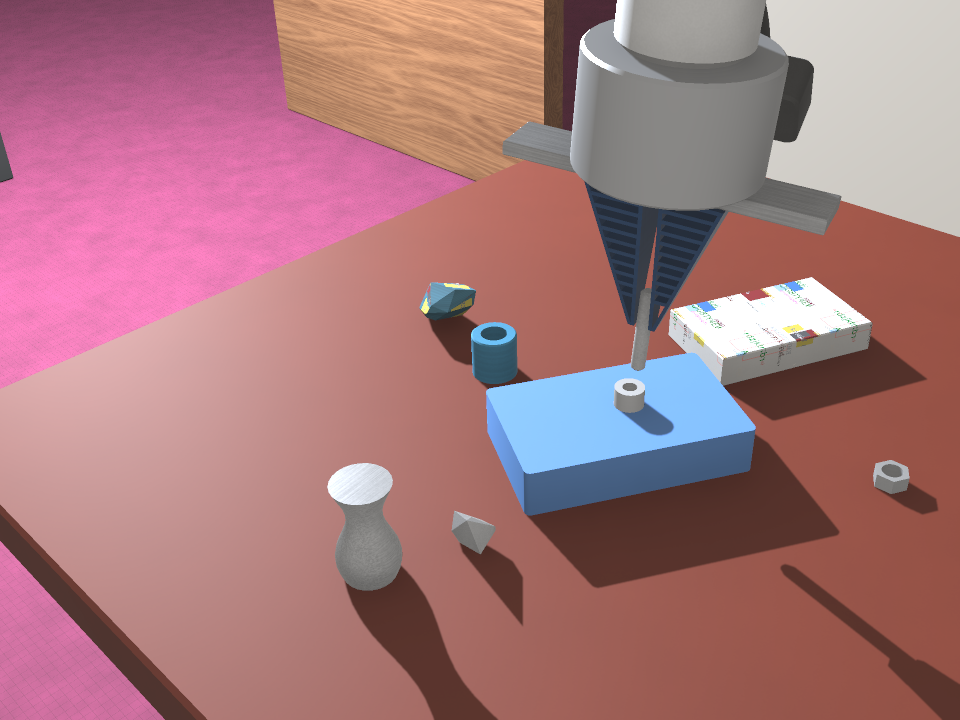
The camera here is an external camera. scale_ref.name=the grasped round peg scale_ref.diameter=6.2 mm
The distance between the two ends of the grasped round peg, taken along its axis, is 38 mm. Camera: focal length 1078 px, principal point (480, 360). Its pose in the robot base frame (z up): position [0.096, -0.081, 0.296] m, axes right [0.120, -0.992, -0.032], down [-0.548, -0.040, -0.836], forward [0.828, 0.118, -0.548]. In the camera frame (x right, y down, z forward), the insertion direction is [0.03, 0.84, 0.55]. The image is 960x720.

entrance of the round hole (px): (629, 386)
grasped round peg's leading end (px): (637, 368)
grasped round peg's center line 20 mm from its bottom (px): (643, 328)
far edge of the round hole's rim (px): (630, 382)
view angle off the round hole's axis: 55°
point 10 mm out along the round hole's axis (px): (630, 367)
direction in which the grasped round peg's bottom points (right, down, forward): [-0.03, 0.81, 0.58]
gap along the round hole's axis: 11 mm
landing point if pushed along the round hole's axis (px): (636, 388)
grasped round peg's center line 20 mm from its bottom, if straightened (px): (639, 327)
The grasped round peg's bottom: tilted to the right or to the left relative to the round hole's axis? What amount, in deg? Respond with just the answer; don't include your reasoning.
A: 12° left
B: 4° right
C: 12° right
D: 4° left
D
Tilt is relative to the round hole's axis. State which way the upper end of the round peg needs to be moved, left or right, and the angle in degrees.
Left, 4 degrees
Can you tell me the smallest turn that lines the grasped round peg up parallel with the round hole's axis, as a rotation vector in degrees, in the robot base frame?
[-4, 2, 0]
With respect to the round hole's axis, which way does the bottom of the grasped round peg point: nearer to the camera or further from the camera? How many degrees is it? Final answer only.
further, 2°
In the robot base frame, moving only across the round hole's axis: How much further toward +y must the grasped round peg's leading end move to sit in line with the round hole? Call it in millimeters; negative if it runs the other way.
3
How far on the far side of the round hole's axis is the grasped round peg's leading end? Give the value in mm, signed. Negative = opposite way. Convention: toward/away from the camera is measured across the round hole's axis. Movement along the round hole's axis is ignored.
-1
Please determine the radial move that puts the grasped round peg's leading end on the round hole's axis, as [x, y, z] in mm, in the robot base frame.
[1.0, 2.7, 0.0]
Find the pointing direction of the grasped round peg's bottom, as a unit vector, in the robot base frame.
[0.03, 0.07, -1.00]
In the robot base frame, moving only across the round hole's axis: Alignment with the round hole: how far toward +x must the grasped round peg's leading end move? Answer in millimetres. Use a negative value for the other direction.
1
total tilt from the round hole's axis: 4°
